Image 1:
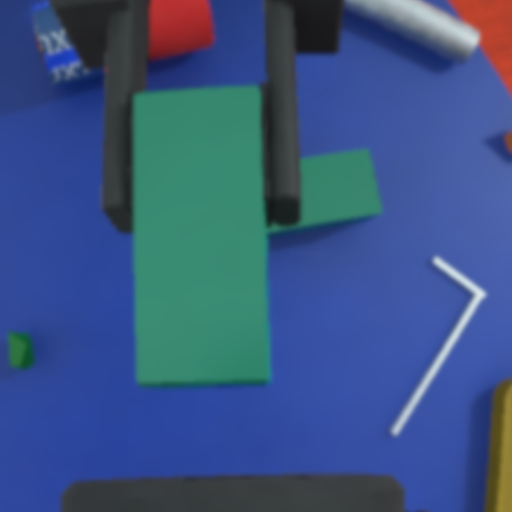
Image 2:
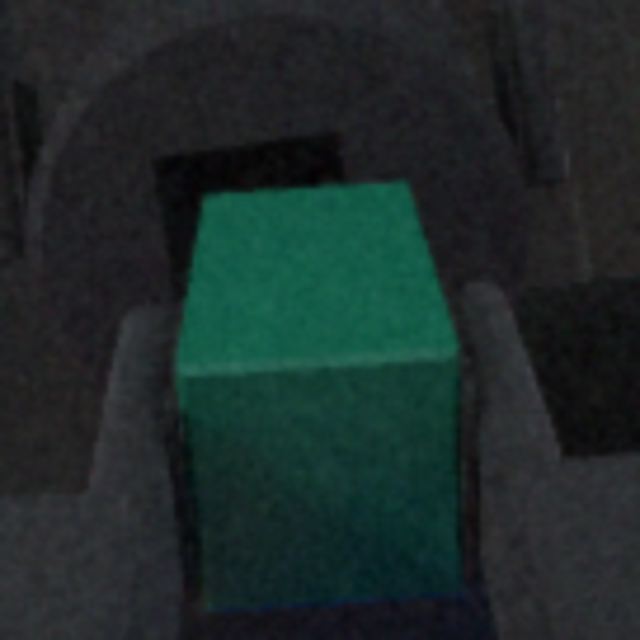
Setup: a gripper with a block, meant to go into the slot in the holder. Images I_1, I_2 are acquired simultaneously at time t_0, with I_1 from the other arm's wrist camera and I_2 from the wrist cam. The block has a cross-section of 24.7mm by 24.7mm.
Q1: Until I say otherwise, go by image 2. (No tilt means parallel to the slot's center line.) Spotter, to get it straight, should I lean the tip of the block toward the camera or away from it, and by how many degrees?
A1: Toward the camera, 4°

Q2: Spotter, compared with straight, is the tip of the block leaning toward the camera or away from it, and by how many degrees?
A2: Away from the camera, 4°

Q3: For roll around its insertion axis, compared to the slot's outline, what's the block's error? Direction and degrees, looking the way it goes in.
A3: Clockwise 4°

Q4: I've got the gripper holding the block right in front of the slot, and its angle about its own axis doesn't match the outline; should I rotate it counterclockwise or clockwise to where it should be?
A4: Rotate it 4° counterclockwise.

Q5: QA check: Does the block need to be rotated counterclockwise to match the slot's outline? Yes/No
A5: Yes

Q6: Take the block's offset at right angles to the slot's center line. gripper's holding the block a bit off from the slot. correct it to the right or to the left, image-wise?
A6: to the left

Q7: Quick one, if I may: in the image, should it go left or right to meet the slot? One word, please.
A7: left

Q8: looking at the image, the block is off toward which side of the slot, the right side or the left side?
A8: the right side
